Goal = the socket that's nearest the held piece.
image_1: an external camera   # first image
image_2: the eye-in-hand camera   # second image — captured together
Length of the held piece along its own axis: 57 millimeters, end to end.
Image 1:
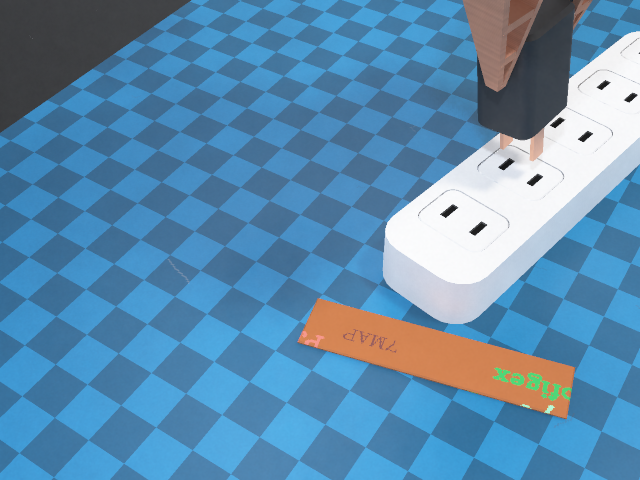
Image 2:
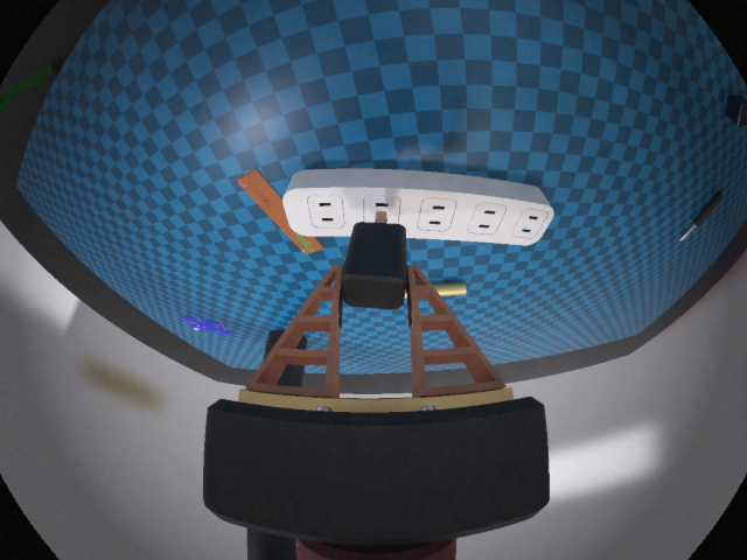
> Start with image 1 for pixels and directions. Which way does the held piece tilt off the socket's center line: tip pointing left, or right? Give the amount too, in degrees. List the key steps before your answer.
Tip at (521, 151)
30 mm back along its center line: (523, 81)
If it were straight, that would be at (536, 83)
The difference has a component of 12.8 px left
At about 3.01 px/mm, that's 12.8 / 3.01 = 4.3 mm
Its back end leans asin(4.3 / 30) = 8° that way, so its tip points right
=> right, 8 deg
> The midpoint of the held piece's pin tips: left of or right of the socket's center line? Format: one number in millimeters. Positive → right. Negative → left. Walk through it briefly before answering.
Tip at (521, 151), socket at (520, 171)
Gap along the axis ≈ 9.2 mm
Pushed straight in, it lands at (516, 170)
Its miss has a component of 4.0 px left
Scale that way ≈ 2.74 px/mm
Offset = 4.0 / 2.74 = 1.5 mm
=> -1.5
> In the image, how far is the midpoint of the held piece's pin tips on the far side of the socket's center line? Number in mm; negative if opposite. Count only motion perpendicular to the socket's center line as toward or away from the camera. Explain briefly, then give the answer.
Image 1: tip at (521, 151), socket at (520, 171)
Image 2: tip at (381, 220), socket at (381, 212)
Let g be the gap along the axis, d the offset away from image 1's camera, and s the offset to the right in image 1
s ≈ -1.4 mm
In image 1 it looks 7.4 mm out along the axis: 0.76 g + 0.65 d = 7.4
In image 2 it looks -0.1 mm across the axis (right is positive): 0.91 d + 0.42 s = -0.1
Solving: g = 9.3 mm, d = 0.5 mm
=> 0.5
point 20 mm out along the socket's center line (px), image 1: (530, 129)
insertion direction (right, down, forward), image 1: [0.01, 0.69, 0.72]
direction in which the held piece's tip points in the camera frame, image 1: [0.15, 0.71, 0.69]
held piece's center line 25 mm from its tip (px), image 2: (378, 248)
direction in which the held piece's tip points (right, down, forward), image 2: [0.09, -0.74, 0.67]
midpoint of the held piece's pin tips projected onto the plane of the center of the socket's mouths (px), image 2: (381, 210)
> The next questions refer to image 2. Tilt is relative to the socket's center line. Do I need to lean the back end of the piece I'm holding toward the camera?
No.
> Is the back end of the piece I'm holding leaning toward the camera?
Yes.
